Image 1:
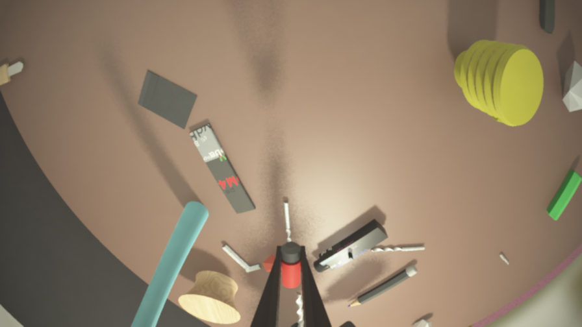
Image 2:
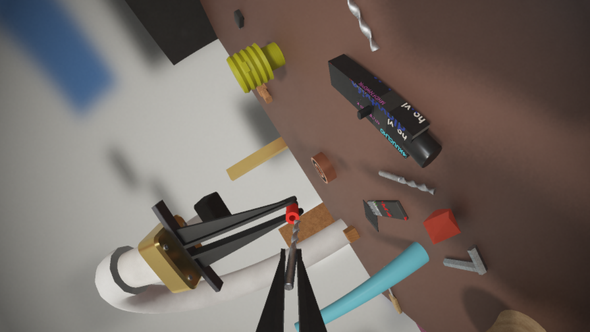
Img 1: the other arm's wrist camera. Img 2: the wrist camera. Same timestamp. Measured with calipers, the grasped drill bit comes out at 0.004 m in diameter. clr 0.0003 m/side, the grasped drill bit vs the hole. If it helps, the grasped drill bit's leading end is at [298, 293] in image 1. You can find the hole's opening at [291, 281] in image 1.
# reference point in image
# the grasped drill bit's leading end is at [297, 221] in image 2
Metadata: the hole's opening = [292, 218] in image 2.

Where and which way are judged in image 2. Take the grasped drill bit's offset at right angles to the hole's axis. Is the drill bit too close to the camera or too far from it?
Too close
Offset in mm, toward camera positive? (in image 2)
6 mm
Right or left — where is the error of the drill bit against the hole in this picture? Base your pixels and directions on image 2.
Right
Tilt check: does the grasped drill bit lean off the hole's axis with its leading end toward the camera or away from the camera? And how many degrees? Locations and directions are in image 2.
1.5° away
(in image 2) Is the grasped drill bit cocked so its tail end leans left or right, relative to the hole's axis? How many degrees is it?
4.9° left
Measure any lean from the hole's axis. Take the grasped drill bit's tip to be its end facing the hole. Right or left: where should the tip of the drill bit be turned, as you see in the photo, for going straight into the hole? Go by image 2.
left
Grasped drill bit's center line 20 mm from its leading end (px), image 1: [300, 315]
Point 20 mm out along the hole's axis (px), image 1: [291, 305]
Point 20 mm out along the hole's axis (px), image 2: [292, 234]
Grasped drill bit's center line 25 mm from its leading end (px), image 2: [294, 243]
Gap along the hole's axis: 16 mm
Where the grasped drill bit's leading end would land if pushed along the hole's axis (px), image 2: [296, 209]
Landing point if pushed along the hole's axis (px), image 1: [299, 274]
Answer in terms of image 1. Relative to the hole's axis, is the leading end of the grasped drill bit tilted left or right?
Left
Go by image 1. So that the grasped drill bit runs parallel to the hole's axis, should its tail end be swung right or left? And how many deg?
3.5° left
